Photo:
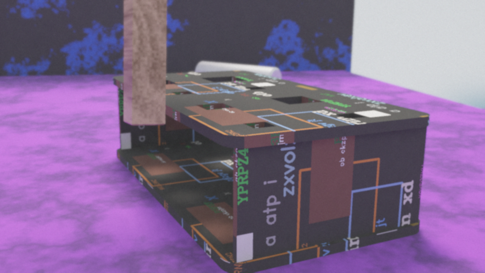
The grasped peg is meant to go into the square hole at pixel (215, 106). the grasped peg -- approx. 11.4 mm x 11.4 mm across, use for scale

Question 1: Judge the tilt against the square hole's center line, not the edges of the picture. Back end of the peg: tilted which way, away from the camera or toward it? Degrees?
Away from the camera, 6°

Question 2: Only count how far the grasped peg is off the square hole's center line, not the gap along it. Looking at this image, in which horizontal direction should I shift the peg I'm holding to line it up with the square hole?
To the right.

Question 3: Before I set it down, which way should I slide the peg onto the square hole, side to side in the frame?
Right

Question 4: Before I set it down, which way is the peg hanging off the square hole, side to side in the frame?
Left

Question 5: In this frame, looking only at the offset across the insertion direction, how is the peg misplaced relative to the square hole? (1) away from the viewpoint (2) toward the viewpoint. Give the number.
2

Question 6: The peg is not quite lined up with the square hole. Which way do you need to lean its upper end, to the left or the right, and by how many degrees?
To the left, 2°

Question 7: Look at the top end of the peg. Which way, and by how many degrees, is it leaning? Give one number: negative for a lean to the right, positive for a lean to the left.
-2°

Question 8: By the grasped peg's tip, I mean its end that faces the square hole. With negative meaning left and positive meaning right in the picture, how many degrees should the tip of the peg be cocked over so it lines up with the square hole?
2°
